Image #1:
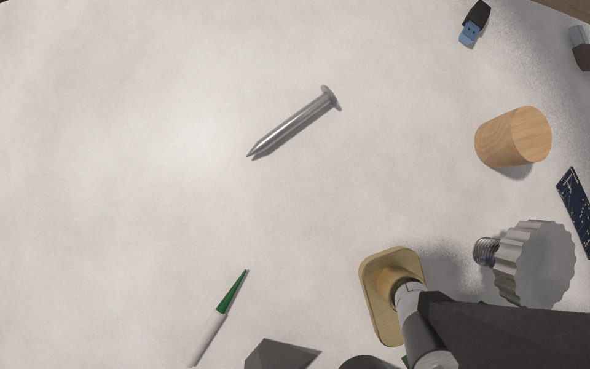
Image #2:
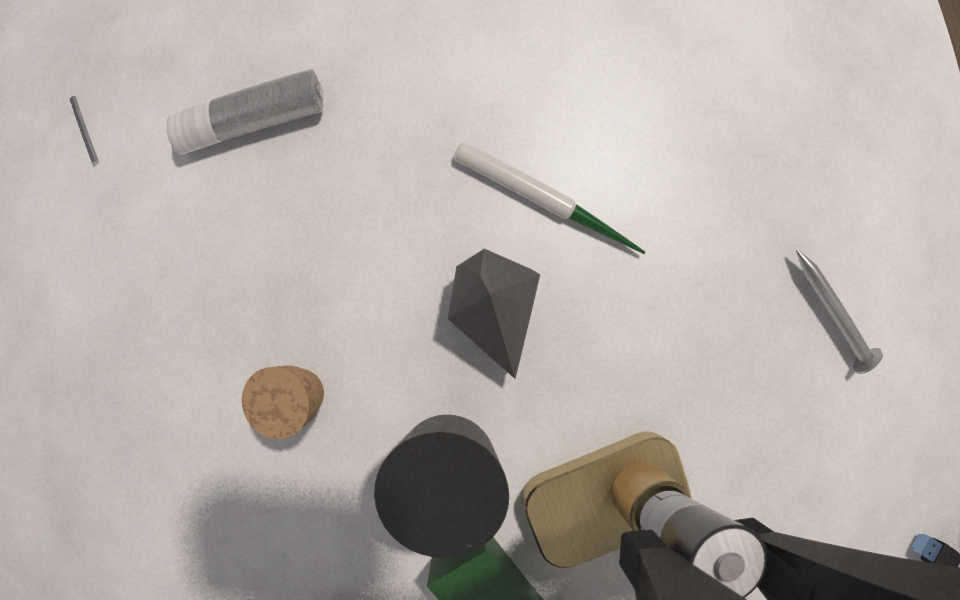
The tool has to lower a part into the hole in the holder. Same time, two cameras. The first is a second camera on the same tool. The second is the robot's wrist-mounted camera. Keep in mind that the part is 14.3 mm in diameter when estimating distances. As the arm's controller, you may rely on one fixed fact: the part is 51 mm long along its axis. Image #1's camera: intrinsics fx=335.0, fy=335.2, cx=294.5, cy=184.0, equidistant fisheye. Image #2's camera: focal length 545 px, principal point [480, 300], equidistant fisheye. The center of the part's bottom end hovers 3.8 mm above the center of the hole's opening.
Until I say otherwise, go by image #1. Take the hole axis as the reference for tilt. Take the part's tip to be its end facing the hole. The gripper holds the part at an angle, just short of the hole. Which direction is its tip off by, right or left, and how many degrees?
Right, 11 degrees
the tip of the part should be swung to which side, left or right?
left
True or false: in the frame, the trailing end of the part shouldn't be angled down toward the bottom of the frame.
True
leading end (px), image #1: [411, 297]
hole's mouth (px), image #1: [408, 294]
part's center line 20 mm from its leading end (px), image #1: [419, 320]
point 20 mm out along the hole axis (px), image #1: [426, 309]
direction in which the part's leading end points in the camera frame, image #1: [0.18, -0.09, 0.98]
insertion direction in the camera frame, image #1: [-0.02, 0.04, 1.00]
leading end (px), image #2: [667, 518]
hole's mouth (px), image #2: [662, 513]
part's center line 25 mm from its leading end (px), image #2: [692, 537]
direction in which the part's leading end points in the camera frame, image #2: [0.12, 0.22, 0.97]
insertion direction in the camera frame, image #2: [-0.02, 0.04, 1.00]
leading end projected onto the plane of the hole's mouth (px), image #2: [662, 513]
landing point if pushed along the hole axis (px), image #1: [408, 294]
